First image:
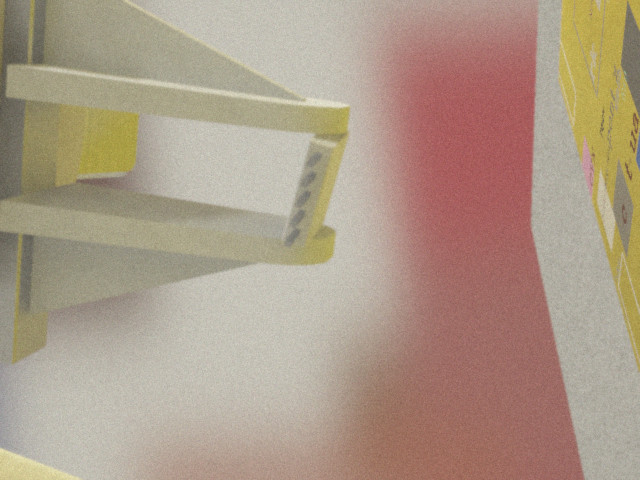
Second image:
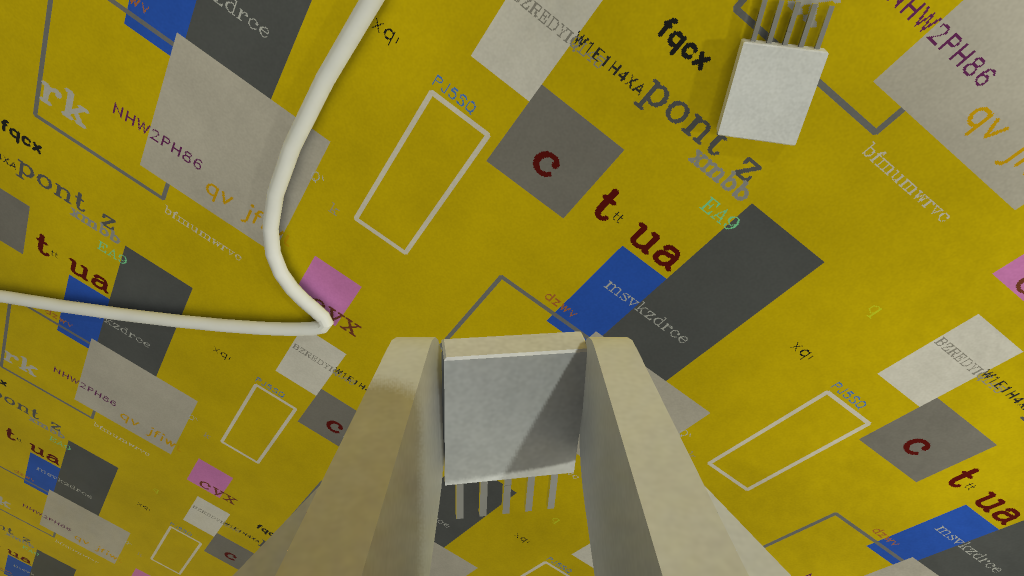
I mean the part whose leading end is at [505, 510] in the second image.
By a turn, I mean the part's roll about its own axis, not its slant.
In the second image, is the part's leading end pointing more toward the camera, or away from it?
away

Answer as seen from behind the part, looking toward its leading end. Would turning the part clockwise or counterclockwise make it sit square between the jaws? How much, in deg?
10 degrees clockwise

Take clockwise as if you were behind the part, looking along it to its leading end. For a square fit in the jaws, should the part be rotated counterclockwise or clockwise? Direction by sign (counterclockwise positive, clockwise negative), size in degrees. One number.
-10

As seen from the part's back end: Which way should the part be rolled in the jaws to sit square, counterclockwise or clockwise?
clockwise
